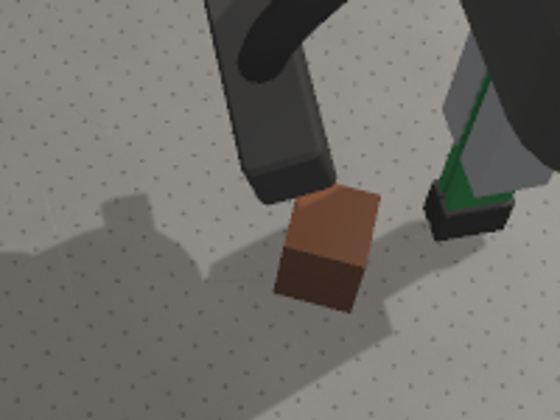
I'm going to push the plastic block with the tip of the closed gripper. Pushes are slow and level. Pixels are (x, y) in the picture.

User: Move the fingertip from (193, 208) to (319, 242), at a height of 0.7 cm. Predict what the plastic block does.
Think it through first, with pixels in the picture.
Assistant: In the picture, it goes mostly right.
The center of mass is at (326, 244). Projected to the push's height, it's at (322, 258).
The push's line passes above the center of mass.
Pushing right, above the center of mass, turns it clockwise.
Answer: It slides, and turns clockwise by about 40° (seen from above).
